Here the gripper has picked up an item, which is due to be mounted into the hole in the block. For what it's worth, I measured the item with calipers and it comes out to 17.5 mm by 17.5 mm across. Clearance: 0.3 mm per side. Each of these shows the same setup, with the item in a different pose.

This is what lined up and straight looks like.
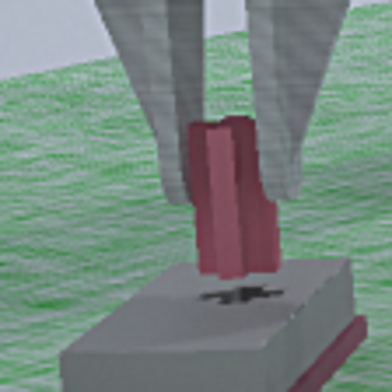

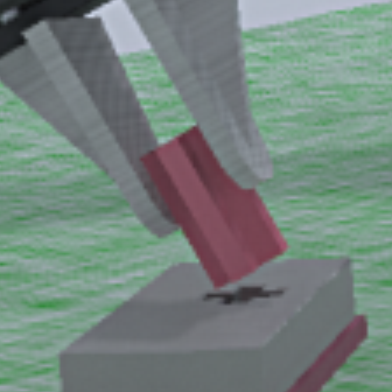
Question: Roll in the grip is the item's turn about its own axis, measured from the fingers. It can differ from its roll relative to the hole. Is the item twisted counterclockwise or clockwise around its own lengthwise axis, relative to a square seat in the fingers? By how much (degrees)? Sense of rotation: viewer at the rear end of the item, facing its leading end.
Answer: 0°
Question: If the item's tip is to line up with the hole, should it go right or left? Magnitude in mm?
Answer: left, 2.7 mm
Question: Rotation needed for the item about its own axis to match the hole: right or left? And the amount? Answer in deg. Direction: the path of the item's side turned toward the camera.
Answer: 0°
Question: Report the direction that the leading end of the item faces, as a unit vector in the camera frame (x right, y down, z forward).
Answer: [0.50, 0.87, 0.06]

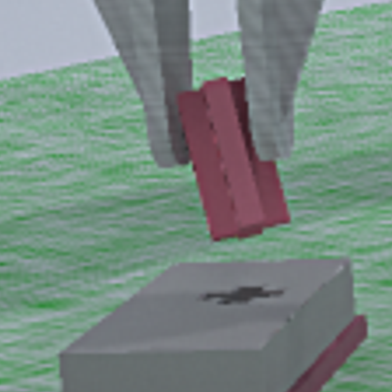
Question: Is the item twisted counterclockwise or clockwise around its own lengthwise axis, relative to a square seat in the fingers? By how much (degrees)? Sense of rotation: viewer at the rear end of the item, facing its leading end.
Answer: counterclockwise, 18°
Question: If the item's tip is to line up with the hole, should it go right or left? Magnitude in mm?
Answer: left, 3.0 mm
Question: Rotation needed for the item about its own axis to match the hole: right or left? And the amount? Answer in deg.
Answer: left, 20°
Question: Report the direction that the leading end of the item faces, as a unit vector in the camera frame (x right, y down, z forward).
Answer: [0.26, 0.95, -0.16]

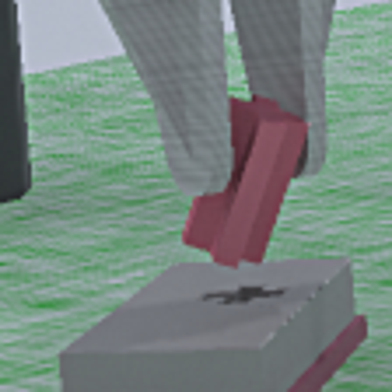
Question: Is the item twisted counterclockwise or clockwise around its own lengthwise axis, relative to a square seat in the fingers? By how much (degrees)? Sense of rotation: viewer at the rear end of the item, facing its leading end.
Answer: clockwise, 25°
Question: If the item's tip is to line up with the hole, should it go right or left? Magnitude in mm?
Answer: right, 3.9 mm
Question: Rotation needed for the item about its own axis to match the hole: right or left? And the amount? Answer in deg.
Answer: left, 22°
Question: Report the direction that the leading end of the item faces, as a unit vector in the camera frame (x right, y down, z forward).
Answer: [-0.33, 0.90, 0.27]

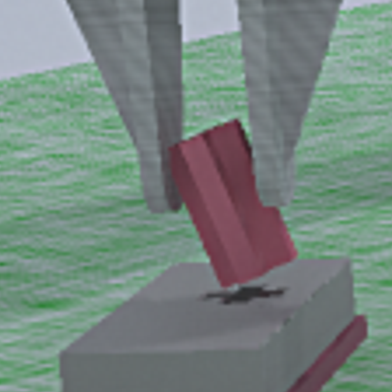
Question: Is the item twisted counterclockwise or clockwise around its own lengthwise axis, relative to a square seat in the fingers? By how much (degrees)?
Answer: 0°
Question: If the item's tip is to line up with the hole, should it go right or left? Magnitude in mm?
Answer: left, 4.3 mm
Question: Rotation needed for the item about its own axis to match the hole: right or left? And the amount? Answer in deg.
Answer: left, 2°
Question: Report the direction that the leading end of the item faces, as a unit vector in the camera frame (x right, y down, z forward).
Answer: [0.40, 0.92, 0.07]
